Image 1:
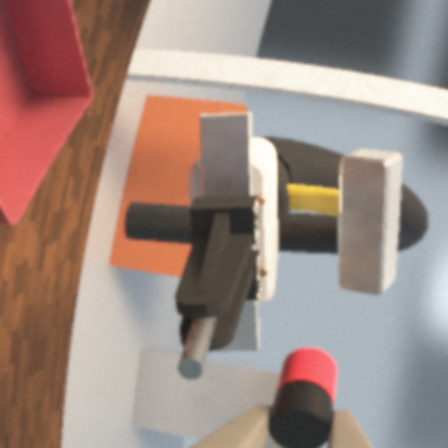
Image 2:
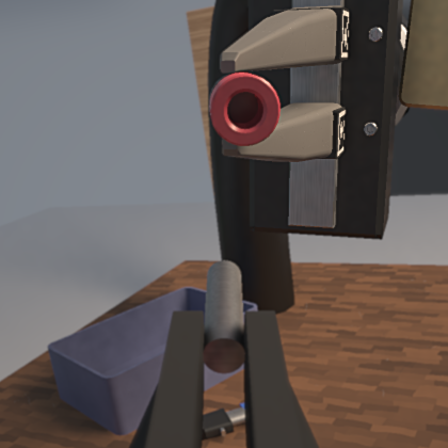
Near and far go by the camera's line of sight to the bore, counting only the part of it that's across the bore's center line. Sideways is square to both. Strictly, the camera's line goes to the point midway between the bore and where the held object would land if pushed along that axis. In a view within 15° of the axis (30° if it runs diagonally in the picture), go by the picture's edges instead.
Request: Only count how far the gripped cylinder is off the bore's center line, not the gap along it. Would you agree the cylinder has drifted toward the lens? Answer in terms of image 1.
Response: No

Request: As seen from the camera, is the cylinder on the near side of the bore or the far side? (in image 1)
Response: far

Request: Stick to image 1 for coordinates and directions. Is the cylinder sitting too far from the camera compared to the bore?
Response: Yes

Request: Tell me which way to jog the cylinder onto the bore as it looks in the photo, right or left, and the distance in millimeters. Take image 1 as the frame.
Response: Right, 30.0 millimeters

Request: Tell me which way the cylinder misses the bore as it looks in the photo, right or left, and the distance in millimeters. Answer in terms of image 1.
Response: Left, 30.0 millimeters

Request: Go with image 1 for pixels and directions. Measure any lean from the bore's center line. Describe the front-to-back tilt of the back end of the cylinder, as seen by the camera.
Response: Leaning away from the camera

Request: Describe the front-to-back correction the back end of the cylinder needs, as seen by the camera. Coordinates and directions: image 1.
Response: Leaning toward the camera

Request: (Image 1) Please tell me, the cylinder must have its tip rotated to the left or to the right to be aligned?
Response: To the left.

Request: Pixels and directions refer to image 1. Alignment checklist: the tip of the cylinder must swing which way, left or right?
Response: left

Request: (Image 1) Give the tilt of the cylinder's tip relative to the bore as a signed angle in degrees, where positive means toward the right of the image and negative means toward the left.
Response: +6°
